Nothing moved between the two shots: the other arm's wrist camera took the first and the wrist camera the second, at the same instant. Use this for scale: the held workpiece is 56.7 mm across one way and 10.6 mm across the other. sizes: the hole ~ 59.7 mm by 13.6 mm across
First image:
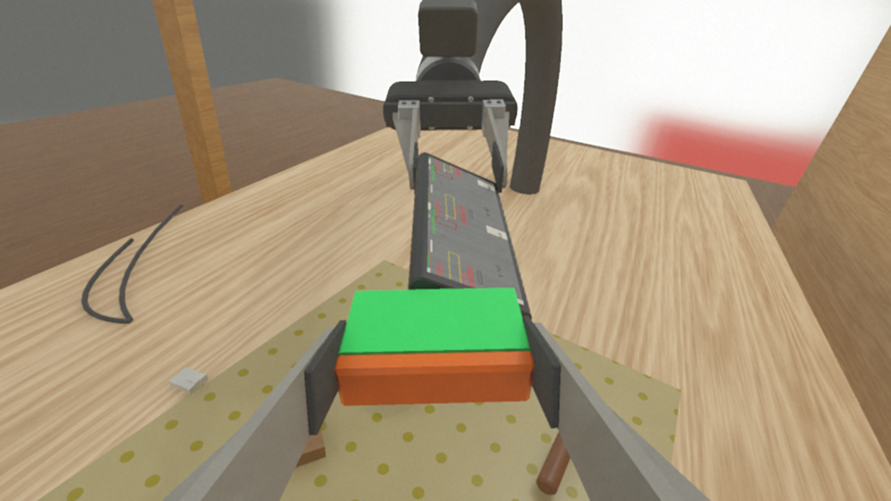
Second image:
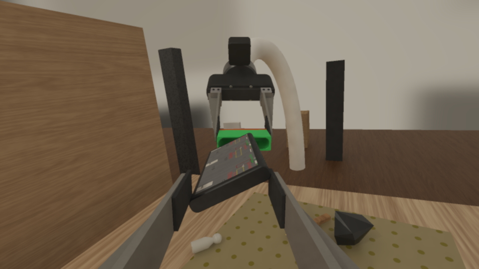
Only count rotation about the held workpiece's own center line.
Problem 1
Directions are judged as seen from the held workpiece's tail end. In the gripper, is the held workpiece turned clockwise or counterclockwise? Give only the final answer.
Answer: counterclockwise
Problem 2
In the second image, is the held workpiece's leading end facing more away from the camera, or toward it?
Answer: away
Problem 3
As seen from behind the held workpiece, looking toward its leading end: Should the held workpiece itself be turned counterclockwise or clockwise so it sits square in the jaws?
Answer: clockwise
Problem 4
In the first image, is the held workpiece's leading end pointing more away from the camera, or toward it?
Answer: toward
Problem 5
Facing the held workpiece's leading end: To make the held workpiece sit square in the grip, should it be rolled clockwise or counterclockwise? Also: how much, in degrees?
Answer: counterclockwise, 26°
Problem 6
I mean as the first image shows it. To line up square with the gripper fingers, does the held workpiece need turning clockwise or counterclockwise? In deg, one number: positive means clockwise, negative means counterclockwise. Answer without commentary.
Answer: -26
